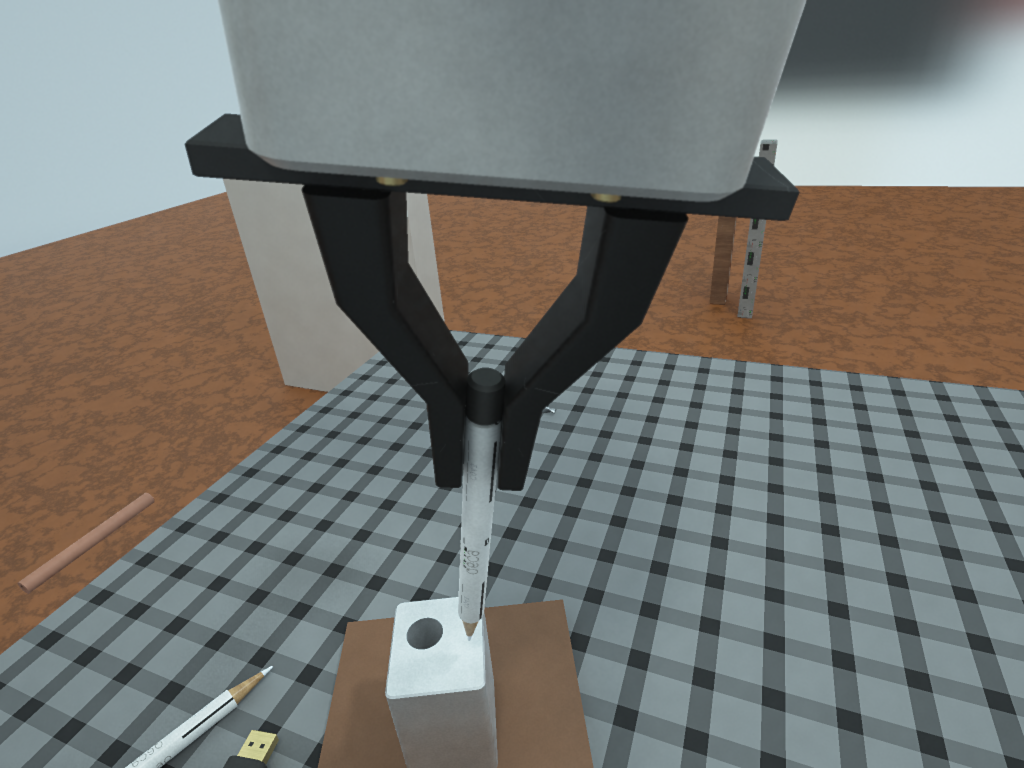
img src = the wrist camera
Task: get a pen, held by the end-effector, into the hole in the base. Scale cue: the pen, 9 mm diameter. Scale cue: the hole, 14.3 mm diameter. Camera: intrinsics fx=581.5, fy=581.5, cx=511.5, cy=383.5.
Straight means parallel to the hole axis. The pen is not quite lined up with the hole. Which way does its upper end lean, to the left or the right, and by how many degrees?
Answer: To the right, 5.7°
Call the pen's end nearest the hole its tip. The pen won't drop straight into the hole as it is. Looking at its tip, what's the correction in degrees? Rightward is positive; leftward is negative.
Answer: +5.7°
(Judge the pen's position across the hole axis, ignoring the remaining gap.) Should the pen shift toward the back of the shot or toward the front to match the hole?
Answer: Toward the back
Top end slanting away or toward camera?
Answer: toward
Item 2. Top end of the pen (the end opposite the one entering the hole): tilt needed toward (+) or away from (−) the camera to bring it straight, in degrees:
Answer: -11.3°
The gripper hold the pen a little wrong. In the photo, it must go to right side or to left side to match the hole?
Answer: Left side
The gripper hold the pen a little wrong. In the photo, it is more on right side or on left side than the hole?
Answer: Right side
